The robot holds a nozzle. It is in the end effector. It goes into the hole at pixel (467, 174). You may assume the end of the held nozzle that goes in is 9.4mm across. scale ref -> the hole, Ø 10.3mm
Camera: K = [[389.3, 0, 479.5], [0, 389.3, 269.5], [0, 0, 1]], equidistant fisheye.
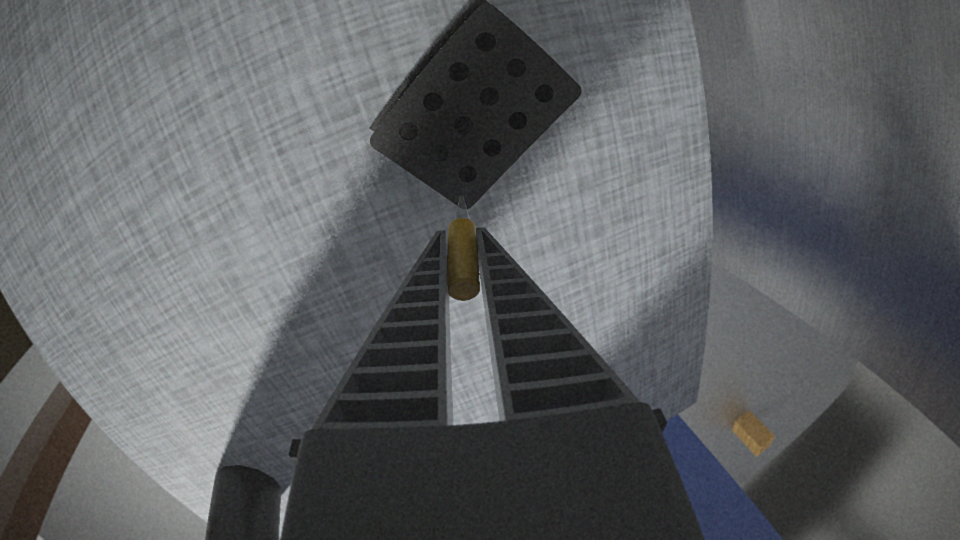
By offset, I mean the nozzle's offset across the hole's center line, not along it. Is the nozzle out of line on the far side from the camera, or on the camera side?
On the far side from the camera, 5.8 mm.
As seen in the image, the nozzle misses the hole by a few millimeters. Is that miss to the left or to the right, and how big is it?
To the left, 4.9 mm
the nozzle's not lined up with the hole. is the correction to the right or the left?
to the right
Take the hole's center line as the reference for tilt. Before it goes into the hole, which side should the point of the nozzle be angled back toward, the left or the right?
It should be angled back toward the left.
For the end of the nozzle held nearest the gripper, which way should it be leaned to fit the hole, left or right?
right
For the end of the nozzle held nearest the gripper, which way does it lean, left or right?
left
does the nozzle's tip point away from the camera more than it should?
no
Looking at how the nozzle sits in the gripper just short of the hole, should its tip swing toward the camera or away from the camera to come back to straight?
Its tip should swing 6° away from the camera.
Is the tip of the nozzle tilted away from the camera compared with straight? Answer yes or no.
no
